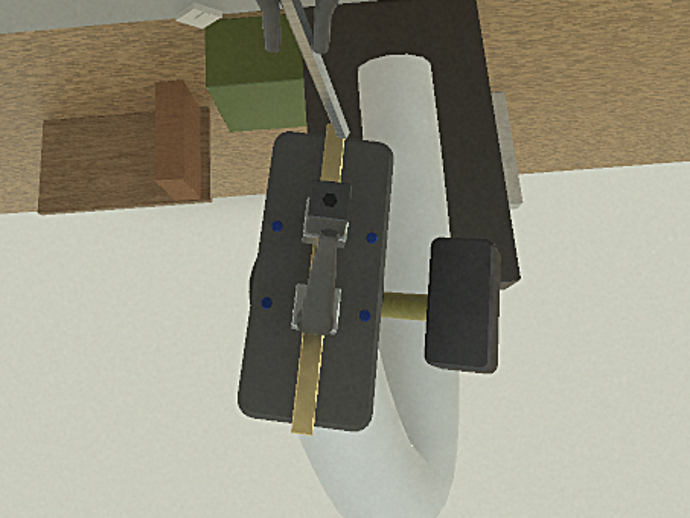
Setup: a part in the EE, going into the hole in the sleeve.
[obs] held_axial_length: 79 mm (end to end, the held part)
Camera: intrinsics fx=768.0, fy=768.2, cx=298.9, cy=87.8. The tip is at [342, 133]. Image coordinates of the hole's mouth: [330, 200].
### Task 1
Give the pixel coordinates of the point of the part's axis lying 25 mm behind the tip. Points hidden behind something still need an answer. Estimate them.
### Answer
[329, 99]

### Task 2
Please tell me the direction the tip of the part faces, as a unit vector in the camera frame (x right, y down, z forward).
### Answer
[0.18, 0.38, 0.90]

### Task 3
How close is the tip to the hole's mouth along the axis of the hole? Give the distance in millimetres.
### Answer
Hard to tell from nearly end-on: probably 7 to 30 mm. A look from the side would settle it.

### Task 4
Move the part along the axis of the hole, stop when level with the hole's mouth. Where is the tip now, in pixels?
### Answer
[339, 148]

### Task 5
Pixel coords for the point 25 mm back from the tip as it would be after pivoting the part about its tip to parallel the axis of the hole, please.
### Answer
[348, 100]

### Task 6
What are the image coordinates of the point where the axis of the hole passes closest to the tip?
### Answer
[332, 187]

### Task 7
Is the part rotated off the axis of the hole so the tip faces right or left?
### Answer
right

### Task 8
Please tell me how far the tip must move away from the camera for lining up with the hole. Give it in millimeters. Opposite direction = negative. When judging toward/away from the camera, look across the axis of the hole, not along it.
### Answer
-15.6

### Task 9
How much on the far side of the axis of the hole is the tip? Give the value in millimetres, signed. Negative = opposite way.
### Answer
15.6
